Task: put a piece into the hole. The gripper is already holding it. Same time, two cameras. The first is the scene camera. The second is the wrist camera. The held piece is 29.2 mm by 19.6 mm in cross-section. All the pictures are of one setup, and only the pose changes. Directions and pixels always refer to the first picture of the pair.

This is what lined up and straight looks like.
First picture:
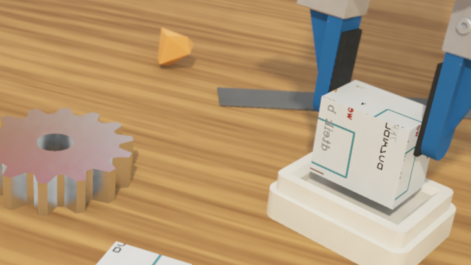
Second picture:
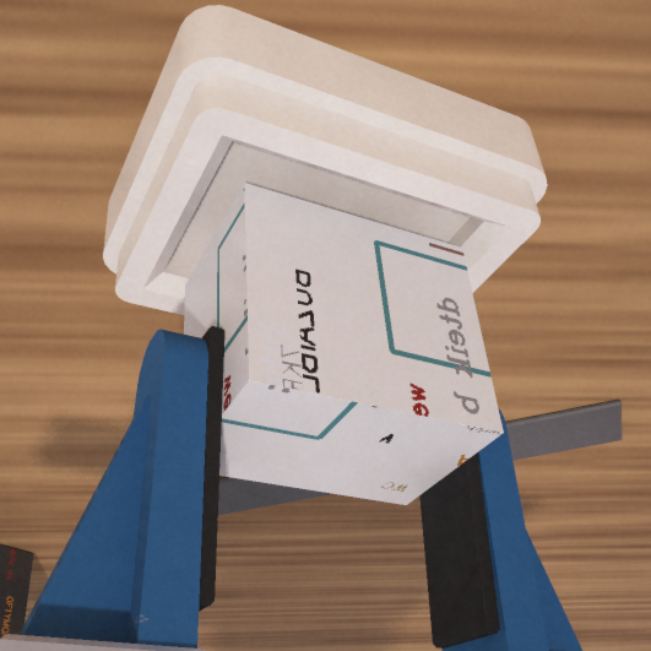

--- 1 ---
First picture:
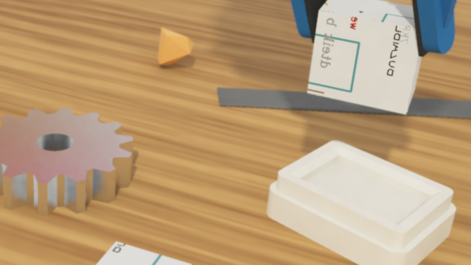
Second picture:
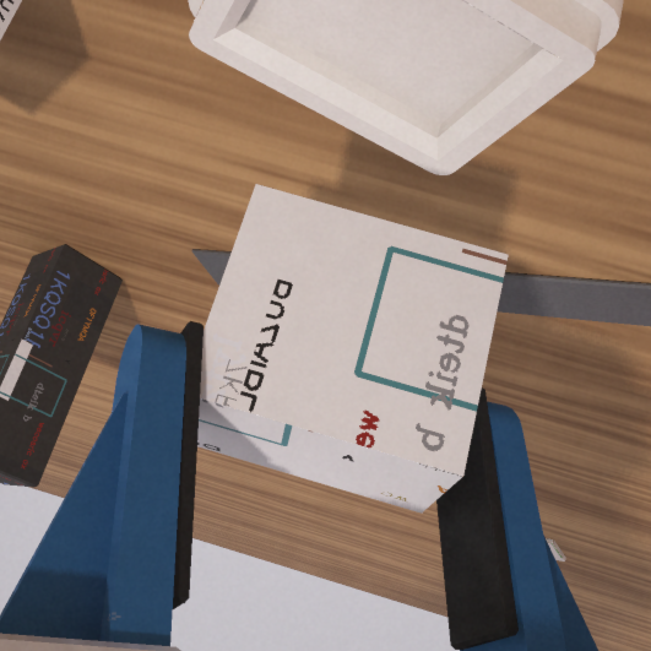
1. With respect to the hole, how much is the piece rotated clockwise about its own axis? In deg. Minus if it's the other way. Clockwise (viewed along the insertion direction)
-20
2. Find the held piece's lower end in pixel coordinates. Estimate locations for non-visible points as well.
(361, 91)
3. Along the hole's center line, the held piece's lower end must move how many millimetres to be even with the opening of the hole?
28.3 mm

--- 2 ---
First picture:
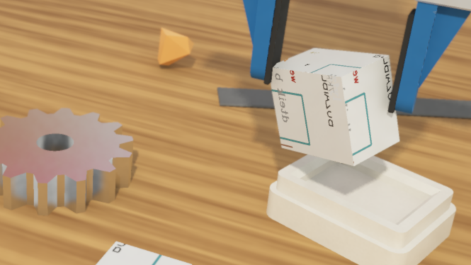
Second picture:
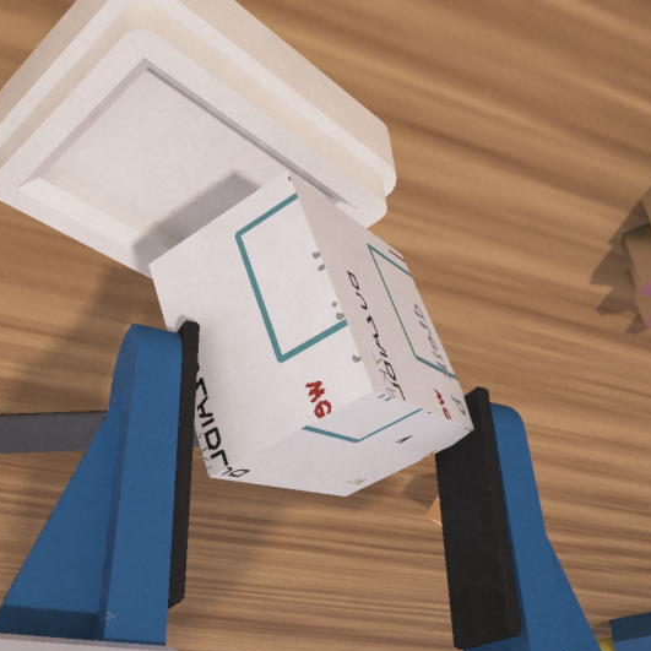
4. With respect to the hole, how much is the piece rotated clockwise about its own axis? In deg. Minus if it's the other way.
11
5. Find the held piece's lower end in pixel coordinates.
(338, 144)
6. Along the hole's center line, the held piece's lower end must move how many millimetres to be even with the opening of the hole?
15.5 mm
